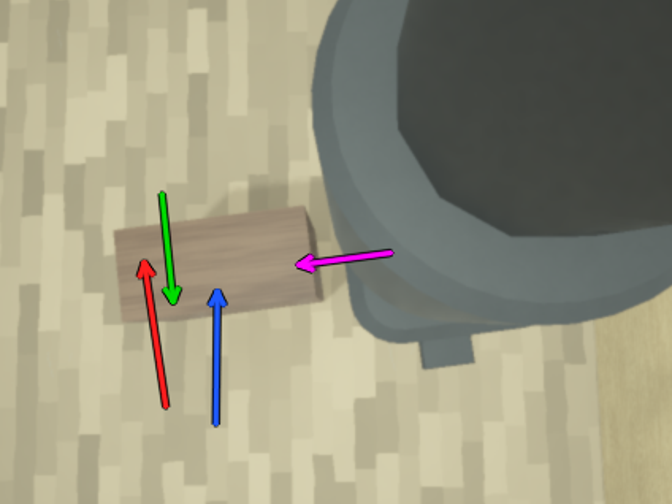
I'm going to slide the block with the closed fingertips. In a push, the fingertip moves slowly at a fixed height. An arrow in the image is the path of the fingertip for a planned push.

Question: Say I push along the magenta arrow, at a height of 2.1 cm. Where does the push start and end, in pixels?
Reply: From (390, 252) to (299, 264)

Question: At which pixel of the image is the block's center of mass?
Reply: (232, 270)

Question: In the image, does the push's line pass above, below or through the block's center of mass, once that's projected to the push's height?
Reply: Through it

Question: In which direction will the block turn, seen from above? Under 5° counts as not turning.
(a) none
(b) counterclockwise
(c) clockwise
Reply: a
